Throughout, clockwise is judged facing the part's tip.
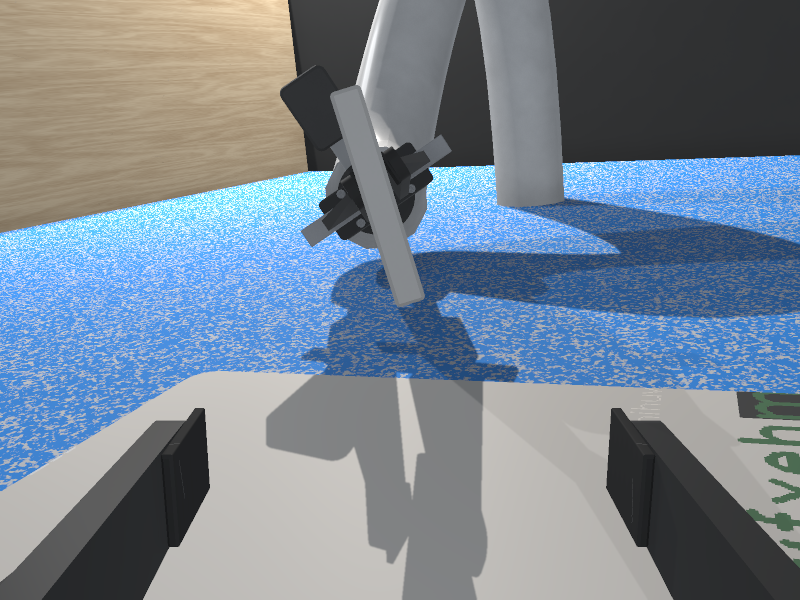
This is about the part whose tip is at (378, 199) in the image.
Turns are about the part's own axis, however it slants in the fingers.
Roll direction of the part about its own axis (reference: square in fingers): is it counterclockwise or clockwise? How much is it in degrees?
Clockwise, 17°
